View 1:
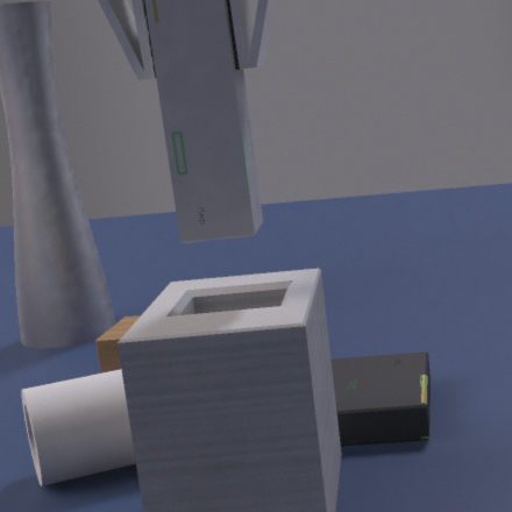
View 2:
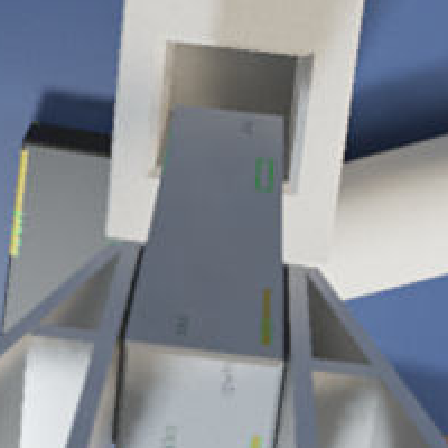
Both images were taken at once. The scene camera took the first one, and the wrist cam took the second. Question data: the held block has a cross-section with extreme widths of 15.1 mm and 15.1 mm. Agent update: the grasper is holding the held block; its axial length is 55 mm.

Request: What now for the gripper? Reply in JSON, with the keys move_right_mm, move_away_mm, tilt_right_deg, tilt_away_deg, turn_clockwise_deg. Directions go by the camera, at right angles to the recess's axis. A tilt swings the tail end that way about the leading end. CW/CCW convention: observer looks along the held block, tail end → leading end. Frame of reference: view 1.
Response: {"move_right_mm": 0.2, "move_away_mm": -0.2, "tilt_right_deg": 0, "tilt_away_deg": 0, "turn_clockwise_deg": 0}
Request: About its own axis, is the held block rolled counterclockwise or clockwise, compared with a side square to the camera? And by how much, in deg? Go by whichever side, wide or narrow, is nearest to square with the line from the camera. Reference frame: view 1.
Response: 10 degrees clockwise
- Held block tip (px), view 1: [223, 233]
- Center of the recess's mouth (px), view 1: [232, 297]
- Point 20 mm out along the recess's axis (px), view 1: [220, 203]
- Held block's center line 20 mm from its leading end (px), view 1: [210, 137]
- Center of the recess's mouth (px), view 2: [227, 116]
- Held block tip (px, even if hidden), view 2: [224, 158]
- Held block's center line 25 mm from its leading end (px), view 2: [214, 253]
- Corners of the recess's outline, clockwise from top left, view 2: [165, 43], [304, 59], [289, 187], [153, 170]
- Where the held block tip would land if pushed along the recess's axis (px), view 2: [229, 117]
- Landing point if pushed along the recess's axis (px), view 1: [231, 297]
